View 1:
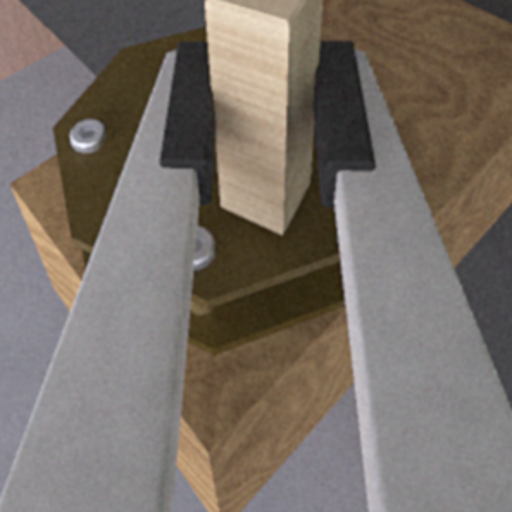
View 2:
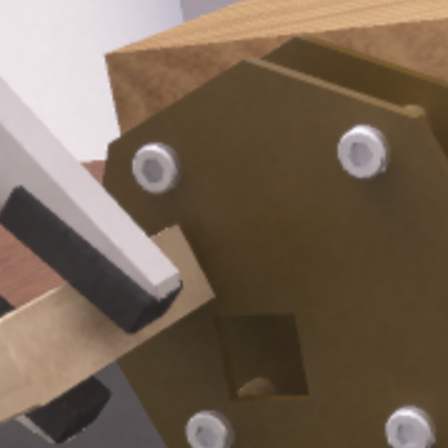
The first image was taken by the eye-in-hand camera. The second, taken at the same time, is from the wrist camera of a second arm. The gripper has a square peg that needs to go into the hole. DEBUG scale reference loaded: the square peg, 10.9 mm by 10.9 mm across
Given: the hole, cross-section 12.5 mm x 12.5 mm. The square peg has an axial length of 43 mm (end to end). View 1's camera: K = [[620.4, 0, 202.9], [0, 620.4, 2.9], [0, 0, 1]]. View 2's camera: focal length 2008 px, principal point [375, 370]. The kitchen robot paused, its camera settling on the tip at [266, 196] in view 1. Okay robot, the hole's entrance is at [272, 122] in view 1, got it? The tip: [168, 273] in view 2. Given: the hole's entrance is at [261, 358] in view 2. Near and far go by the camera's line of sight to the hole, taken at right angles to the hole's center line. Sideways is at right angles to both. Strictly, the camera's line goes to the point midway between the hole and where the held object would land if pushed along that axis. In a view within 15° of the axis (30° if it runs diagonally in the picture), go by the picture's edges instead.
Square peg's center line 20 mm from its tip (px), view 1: [265, 114]
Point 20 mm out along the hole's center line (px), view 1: [272, 41]
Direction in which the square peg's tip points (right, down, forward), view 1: [0.06, 0.79, 0.61]
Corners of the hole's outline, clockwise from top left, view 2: [213, 316], [294, 313], [310, 400], [230, 401]
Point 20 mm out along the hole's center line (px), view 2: [191, 409]
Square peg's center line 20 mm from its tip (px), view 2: [90, 319]
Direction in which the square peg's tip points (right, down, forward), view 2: [0.41, -0.33, 0.85]
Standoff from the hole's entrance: 1 mm
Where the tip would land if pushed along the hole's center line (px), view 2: [172, 271]
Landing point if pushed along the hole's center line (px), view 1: [266, 200]
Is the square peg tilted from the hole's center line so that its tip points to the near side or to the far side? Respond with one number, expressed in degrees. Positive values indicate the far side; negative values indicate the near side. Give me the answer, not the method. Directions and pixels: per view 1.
0
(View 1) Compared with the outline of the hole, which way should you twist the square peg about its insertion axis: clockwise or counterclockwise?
Twist it clockwise.
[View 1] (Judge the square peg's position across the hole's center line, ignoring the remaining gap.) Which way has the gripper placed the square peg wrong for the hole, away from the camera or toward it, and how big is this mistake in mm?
Toward the camera, 17 mm.
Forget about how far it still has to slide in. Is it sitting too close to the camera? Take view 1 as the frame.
Yes
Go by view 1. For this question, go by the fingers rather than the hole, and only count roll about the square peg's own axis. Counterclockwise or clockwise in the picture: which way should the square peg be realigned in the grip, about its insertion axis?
counterclockwise
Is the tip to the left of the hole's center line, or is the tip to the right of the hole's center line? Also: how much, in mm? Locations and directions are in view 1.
1 mm left
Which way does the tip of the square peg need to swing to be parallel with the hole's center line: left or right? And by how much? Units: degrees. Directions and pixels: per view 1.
0°
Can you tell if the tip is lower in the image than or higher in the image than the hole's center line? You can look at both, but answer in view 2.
Higher
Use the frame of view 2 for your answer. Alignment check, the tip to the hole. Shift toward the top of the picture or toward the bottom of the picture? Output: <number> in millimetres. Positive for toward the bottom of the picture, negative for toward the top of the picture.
+17
